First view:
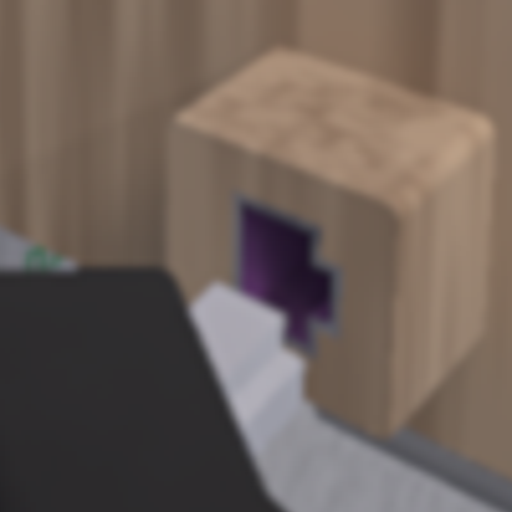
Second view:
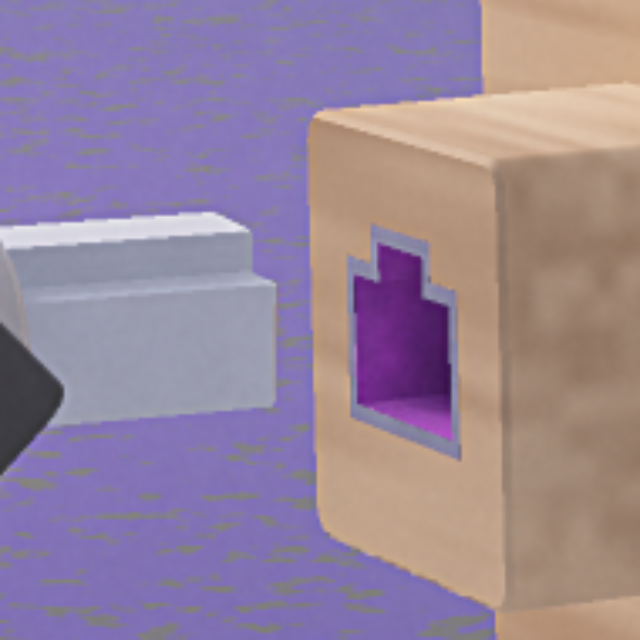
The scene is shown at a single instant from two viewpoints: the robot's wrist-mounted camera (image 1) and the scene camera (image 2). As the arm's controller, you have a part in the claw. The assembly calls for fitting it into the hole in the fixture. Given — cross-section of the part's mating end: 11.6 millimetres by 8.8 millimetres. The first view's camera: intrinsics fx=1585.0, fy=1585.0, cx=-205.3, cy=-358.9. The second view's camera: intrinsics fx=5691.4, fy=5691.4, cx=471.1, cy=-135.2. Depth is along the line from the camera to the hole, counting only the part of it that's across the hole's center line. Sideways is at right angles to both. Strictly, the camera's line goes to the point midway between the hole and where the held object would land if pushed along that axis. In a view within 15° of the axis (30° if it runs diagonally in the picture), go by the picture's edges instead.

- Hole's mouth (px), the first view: (275, 274)
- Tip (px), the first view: (246, 352)
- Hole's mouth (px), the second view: (402, 355)
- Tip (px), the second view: (233, 321)
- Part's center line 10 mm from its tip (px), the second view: (60, 335)
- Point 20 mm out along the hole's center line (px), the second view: (61, 393)
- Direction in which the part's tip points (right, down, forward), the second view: [0.89, -0.04, 0.45]
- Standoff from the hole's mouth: 10.5 mm
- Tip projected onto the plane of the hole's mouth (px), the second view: (410, 302)
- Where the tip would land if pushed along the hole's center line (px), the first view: (304, 298)
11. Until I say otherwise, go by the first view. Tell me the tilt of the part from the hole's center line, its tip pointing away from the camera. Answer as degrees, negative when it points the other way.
0.1
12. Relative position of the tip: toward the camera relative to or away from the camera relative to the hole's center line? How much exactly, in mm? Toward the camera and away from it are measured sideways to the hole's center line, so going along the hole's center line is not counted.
Toward, 0.8 mm
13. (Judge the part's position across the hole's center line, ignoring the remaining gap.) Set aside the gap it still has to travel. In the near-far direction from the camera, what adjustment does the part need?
Move it farther from the camera.
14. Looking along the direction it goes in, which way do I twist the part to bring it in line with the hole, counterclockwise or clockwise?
Twist it 3.7° counterclockwise.
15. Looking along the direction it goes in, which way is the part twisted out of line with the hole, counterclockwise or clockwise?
It's twisted 3.7° clockwise out of line.
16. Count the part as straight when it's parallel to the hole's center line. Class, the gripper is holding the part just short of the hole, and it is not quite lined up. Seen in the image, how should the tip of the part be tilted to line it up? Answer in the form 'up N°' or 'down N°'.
down 1.7°
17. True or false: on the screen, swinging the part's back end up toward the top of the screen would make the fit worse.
False
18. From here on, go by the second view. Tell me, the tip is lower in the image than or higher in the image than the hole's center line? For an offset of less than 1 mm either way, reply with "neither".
Higher
